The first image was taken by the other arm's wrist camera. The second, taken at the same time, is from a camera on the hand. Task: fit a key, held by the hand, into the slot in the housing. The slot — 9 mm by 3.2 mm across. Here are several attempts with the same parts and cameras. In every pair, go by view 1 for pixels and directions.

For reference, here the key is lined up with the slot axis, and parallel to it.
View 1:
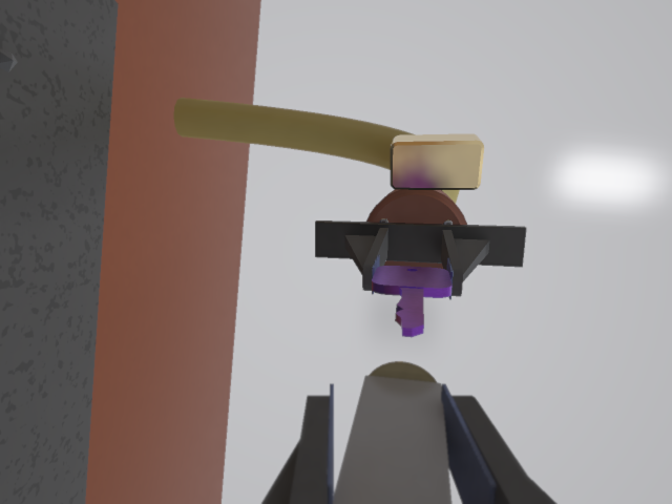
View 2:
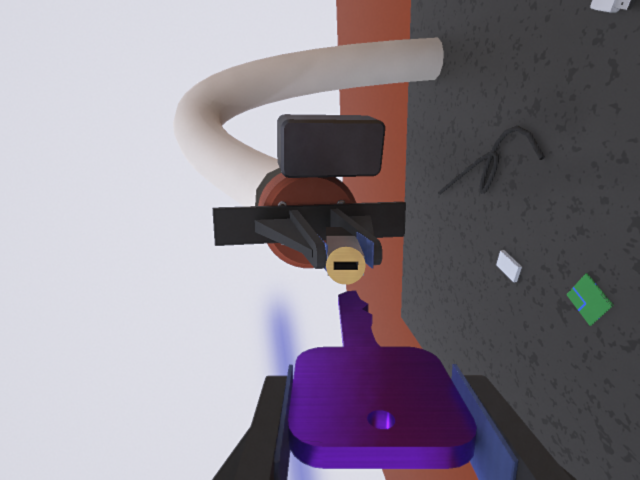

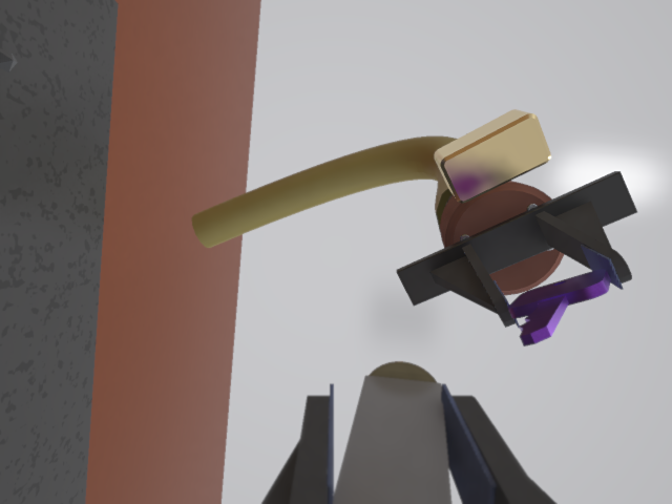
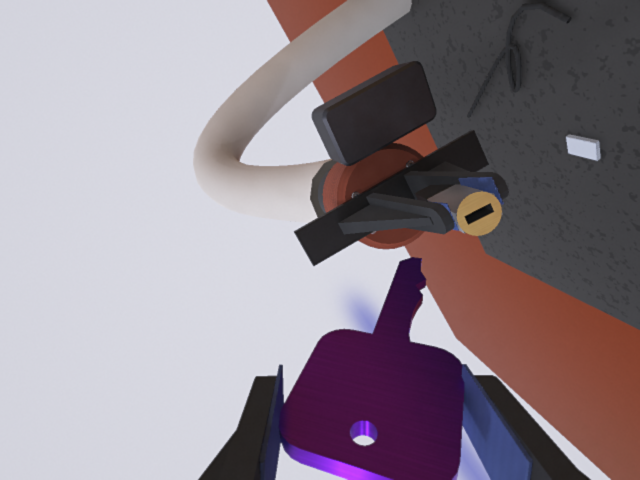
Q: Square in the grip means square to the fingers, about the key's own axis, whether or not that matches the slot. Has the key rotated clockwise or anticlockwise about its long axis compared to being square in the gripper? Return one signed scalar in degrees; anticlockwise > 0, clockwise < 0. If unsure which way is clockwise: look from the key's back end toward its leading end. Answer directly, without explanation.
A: +2.6

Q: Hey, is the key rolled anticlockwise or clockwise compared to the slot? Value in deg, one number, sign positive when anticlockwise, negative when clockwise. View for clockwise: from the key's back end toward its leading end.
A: -28.0

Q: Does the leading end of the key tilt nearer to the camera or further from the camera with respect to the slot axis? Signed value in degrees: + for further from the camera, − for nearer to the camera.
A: -9.5
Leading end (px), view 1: (527,340)
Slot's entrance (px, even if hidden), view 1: (401,397)
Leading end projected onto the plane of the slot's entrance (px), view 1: (561,396)
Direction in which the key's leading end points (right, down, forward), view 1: [-0.59, 0.13, -0.80]

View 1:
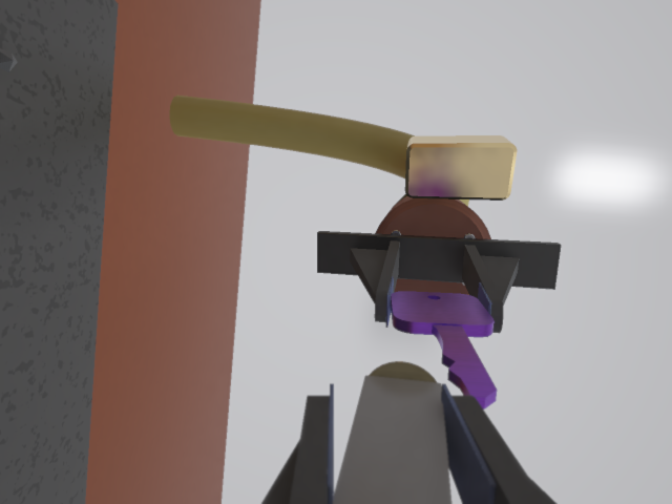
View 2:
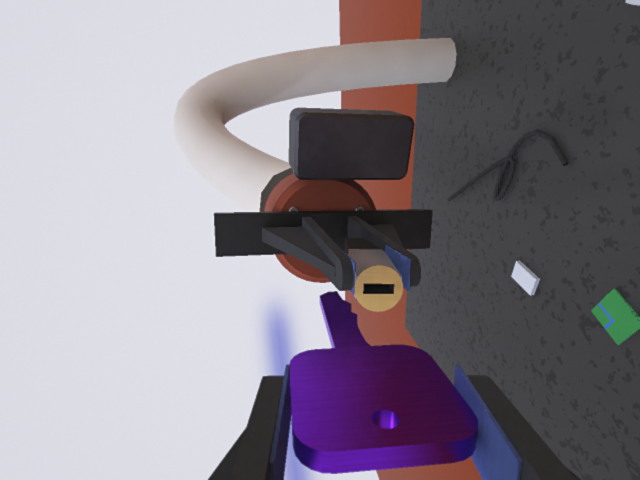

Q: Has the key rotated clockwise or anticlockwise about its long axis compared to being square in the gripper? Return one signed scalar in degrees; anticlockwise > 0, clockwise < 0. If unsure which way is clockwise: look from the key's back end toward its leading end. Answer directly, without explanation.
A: 0.0

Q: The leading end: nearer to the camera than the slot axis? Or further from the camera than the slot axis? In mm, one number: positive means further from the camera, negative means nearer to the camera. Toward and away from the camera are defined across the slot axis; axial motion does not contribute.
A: +3

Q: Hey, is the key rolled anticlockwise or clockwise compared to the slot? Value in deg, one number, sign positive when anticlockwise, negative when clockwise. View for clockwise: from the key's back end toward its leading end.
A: +0.9
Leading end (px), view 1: (477,403)
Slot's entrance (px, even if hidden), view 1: (401,397)
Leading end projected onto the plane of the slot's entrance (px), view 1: (480,412)
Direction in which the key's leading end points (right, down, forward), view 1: [-0.09, 0.21, -0.97]

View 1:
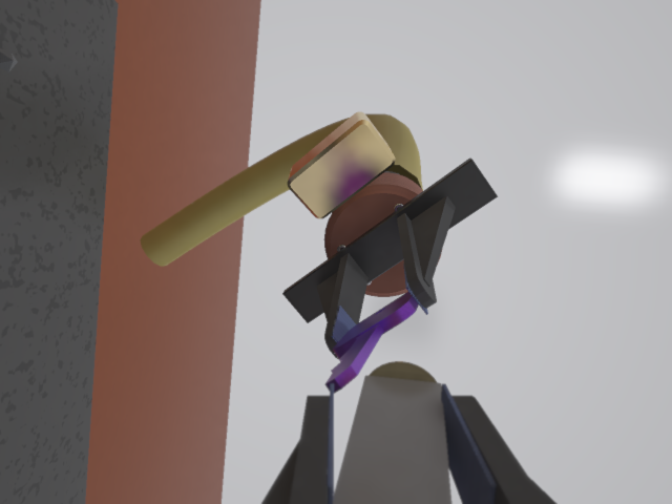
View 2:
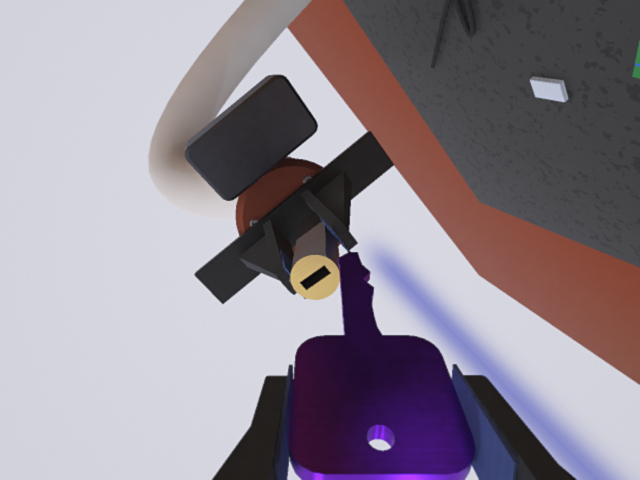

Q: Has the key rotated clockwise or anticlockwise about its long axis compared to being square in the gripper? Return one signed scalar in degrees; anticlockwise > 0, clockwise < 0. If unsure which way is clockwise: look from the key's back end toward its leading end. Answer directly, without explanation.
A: 0.0

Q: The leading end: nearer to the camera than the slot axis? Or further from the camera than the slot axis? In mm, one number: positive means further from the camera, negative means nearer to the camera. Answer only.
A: +3

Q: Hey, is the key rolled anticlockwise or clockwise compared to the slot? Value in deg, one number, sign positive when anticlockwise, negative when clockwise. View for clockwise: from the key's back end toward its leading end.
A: -37.3

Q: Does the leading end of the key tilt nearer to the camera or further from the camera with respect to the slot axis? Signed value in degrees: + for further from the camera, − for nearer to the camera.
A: -5.4
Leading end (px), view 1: (333,386)
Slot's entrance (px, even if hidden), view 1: (401,397)
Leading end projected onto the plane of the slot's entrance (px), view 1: (331,391)
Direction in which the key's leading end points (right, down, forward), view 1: [-0.29, 0.09, -0.95]

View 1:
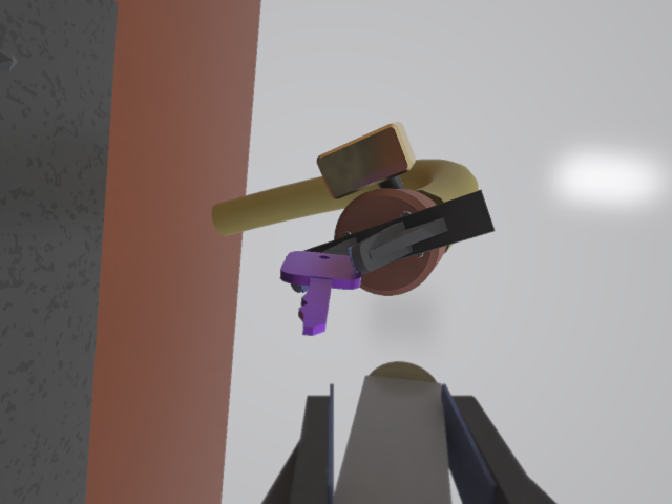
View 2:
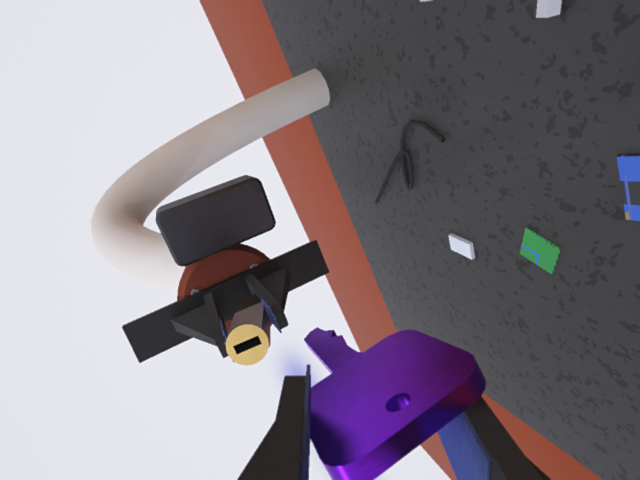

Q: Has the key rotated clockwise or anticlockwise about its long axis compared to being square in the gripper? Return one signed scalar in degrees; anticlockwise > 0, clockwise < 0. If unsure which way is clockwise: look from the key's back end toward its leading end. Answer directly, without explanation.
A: +28.9

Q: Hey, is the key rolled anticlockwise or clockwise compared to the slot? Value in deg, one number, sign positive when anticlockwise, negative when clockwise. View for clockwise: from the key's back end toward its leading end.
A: +6.0

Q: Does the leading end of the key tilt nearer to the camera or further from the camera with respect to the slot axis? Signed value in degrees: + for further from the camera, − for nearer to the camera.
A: +0.7
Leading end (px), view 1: (307,331)
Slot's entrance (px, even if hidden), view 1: (401,397)
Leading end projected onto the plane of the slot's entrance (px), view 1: (278,374)
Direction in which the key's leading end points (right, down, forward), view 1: [-0.04, 0.28, -0.96]

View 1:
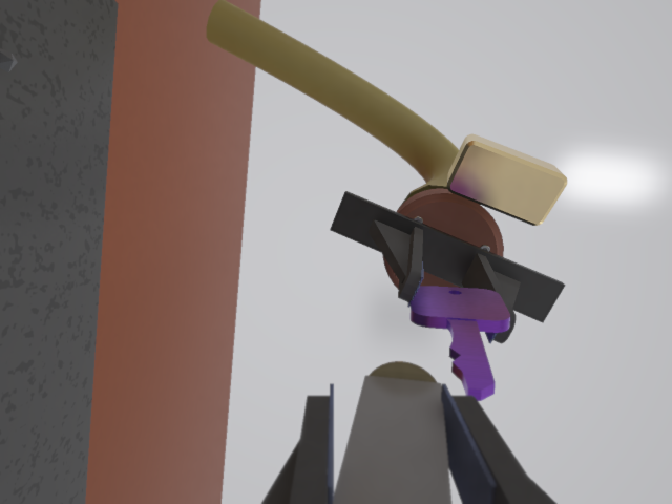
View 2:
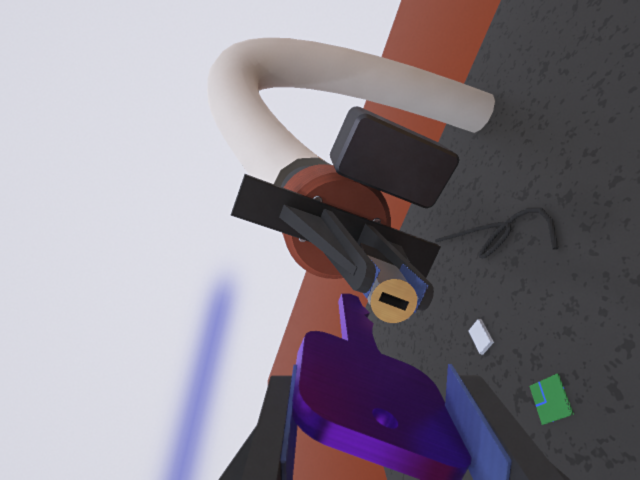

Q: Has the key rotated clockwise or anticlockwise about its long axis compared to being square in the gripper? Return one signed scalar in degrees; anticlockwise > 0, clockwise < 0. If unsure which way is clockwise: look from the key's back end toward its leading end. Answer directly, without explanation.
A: -22.3

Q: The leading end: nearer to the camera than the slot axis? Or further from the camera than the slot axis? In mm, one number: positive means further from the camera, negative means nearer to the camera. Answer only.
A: +3

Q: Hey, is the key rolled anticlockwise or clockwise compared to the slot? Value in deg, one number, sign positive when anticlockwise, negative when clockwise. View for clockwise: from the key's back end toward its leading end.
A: -0.6

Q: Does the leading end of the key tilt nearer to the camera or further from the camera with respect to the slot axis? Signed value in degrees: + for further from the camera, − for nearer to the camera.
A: +1.0
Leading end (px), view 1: (474,394)
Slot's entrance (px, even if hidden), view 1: (401,397)
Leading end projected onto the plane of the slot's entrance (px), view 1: (479,415)
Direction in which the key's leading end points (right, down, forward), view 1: [-0.21, 0.23, -0.95]
